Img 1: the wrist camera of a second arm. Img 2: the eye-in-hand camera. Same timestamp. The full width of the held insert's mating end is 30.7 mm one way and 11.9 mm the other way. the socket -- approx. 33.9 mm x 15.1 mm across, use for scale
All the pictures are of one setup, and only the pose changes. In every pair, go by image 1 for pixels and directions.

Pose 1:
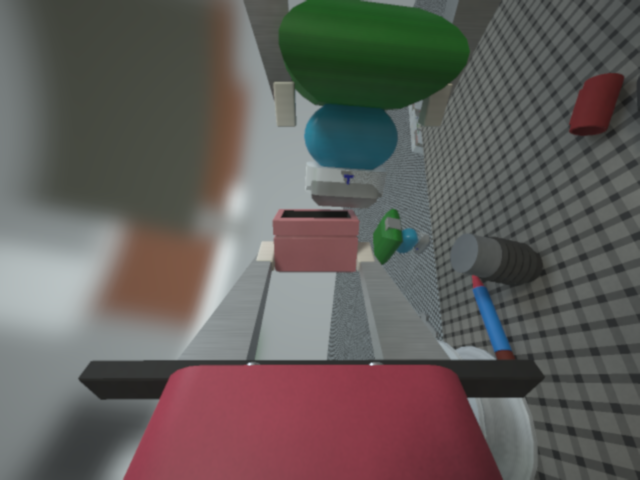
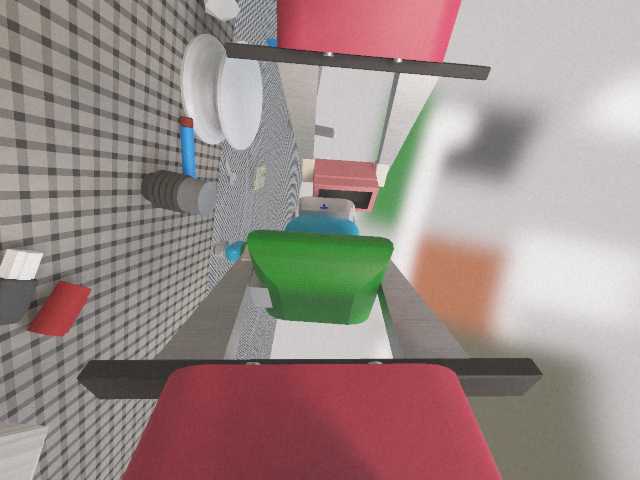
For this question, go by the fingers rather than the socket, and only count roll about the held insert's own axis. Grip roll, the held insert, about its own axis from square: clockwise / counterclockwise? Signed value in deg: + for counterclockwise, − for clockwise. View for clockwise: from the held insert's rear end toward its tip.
0
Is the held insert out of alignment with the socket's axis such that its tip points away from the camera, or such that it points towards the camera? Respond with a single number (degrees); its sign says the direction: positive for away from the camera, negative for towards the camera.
5
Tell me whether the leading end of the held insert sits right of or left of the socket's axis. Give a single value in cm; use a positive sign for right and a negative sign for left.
1.3
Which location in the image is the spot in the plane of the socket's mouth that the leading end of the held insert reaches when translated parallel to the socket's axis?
x=341, y=214
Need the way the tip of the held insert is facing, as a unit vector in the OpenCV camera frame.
[-0.08, 0.90, 0.43]
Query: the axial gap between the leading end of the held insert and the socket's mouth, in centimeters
0.5 cm

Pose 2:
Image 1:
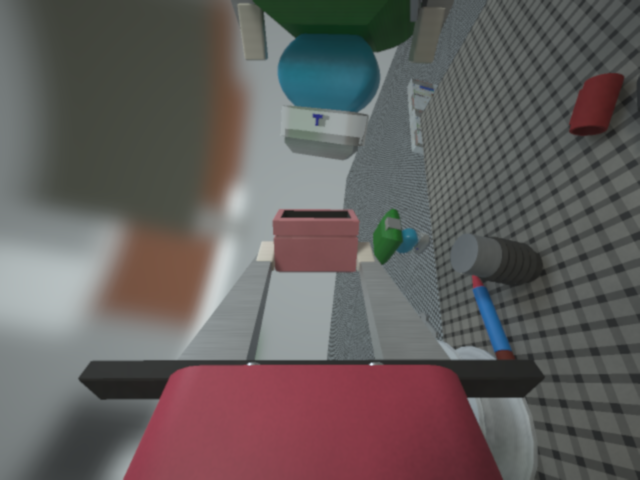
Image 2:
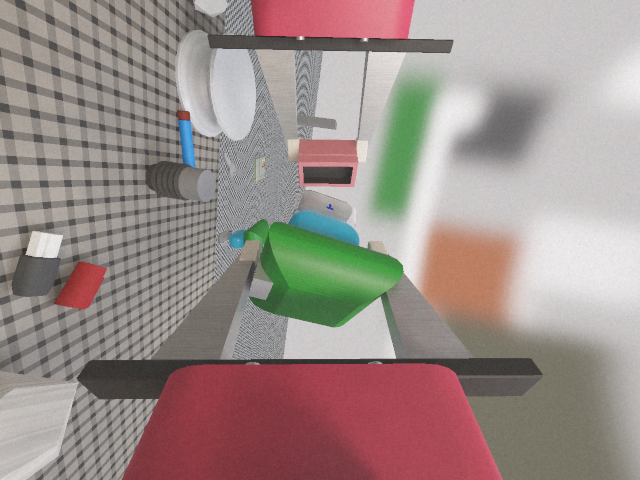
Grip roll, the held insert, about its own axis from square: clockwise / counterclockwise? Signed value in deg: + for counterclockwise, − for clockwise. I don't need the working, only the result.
-19
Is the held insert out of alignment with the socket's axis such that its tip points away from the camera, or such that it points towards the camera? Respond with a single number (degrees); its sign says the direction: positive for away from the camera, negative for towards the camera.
3
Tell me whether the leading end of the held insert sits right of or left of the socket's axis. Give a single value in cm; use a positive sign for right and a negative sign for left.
0.2
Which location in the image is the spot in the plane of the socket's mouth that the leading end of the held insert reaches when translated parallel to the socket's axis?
x=320, y=215
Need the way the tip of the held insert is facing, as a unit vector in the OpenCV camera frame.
[-0.11, 0.91, 0.41]
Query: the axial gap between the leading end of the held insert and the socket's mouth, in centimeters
2.8 cm

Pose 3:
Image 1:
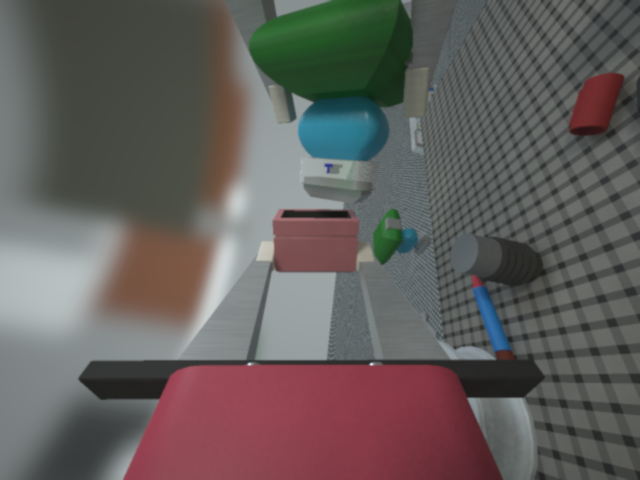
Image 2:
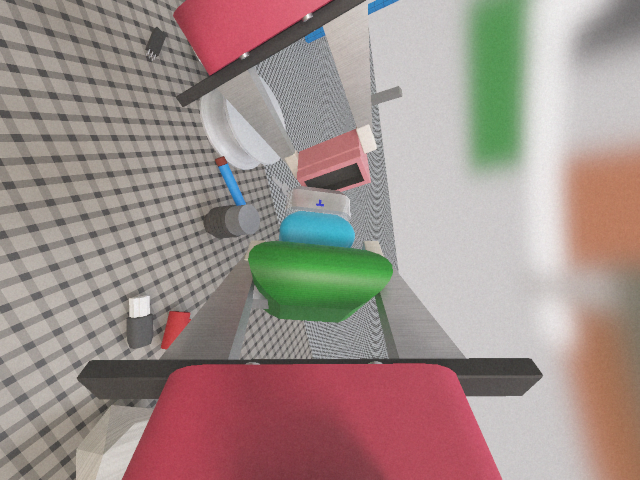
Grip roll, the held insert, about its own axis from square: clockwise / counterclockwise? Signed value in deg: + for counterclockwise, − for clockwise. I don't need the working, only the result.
-7
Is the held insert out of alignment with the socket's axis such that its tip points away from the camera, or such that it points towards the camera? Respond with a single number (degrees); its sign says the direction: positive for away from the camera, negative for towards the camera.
-4
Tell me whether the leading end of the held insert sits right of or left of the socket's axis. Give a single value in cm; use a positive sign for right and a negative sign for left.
1.0
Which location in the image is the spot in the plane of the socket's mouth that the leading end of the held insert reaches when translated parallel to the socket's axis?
x=335, y=215
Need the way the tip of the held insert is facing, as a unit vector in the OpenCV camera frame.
[-0.07, 0.95, 0.29]
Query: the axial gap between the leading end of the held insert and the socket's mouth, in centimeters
0.8 cm

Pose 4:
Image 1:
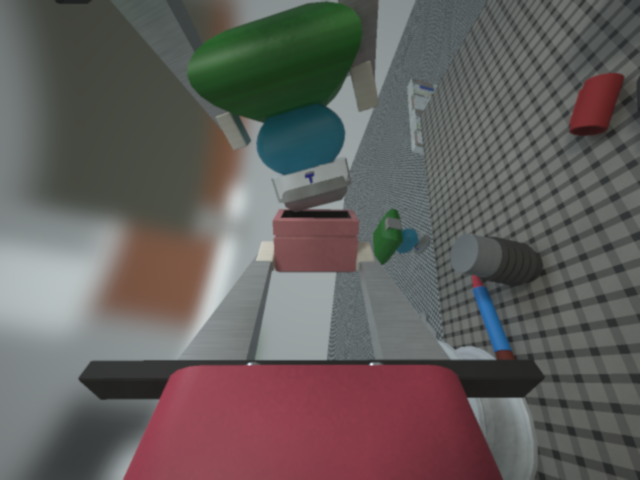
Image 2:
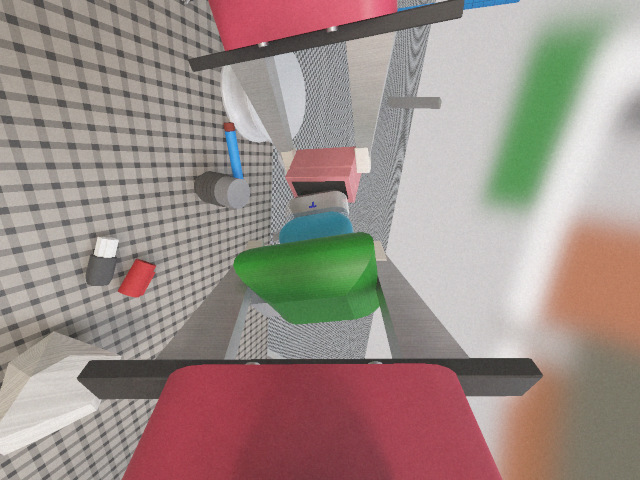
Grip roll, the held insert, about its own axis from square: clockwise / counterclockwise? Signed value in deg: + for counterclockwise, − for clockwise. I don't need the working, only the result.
15
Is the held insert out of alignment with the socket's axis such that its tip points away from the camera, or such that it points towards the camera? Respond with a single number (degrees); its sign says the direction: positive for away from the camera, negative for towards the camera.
1
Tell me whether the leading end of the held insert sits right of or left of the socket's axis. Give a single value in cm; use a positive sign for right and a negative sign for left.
0.1
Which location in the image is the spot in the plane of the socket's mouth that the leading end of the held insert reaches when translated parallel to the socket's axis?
x=318, y=213
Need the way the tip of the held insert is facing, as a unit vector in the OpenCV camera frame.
[0.25, 0.90, 0.36]
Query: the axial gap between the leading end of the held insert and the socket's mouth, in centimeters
0.5 cm
